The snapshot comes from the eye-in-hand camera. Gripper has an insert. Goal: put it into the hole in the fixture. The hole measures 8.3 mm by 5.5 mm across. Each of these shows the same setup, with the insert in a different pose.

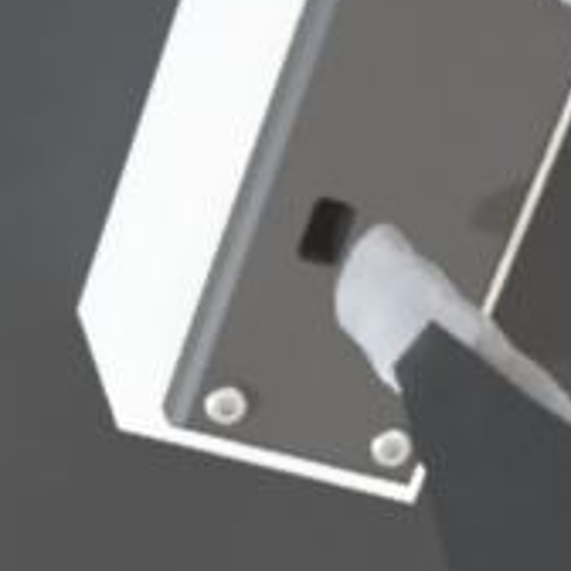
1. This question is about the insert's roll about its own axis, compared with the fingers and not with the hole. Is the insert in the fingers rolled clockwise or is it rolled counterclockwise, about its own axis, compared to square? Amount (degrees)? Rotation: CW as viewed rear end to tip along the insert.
counterclockwise, 20 deg

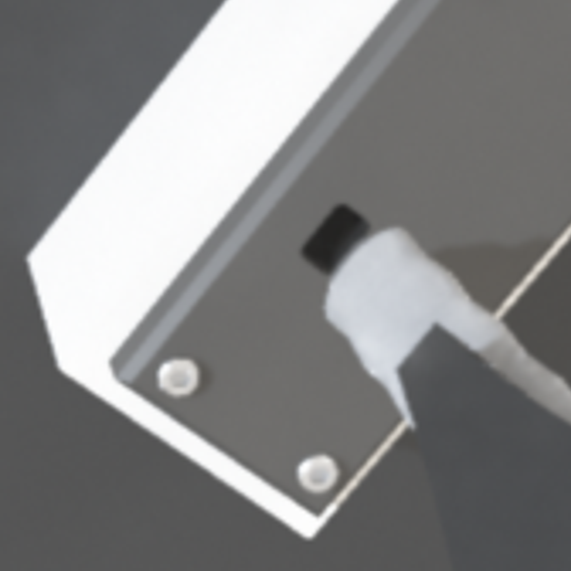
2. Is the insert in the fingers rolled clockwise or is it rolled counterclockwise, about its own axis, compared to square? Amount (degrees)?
0 deg

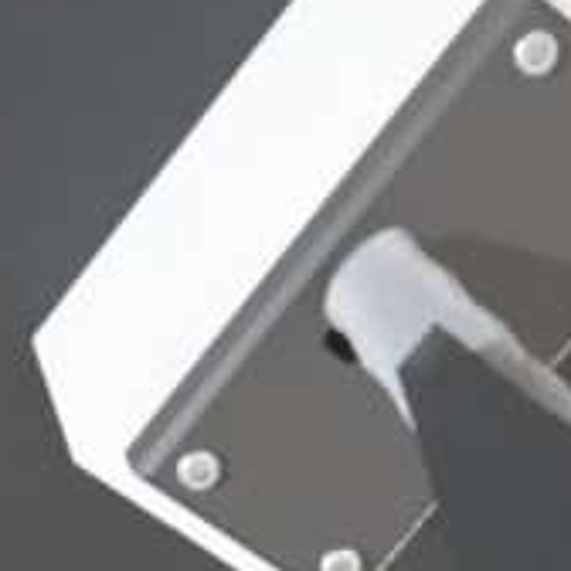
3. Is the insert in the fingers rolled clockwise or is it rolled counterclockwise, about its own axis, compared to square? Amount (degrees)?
0 deg

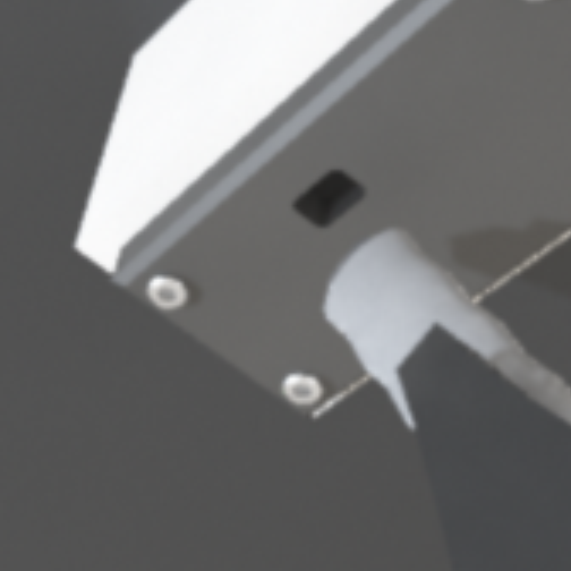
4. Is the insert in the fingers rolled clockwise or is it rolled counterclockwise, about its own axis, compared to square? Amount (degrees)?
clockwise, 1 deg

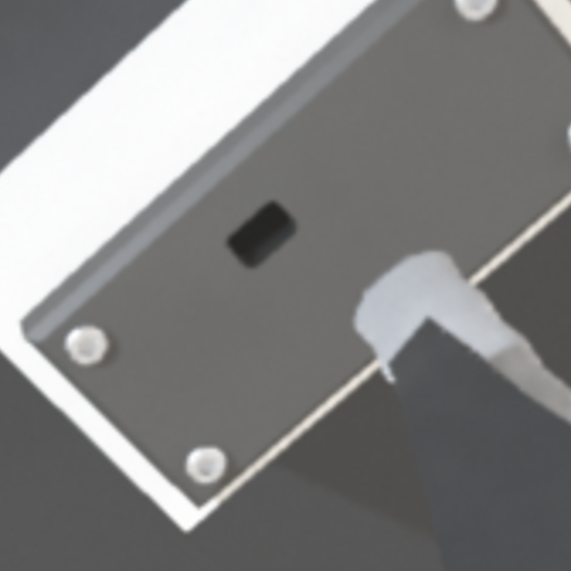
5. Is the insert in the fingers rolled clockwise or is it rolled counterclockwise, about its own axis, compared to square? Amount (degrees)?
clockwise, 11 deg

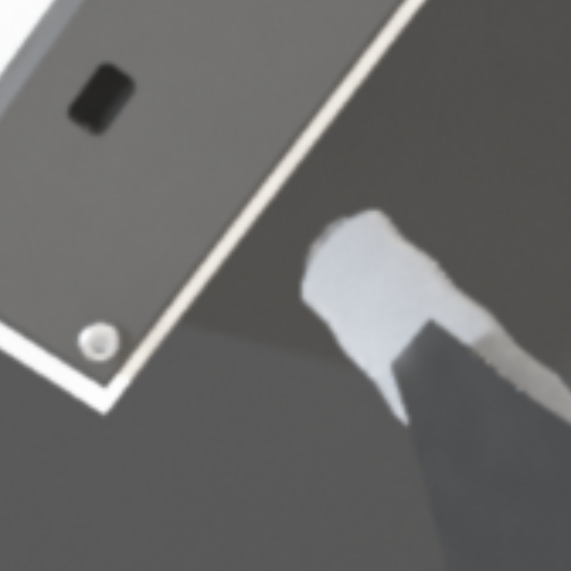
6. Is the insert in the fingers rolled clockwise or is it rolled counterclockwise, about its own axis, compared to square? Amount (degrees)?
0 deg
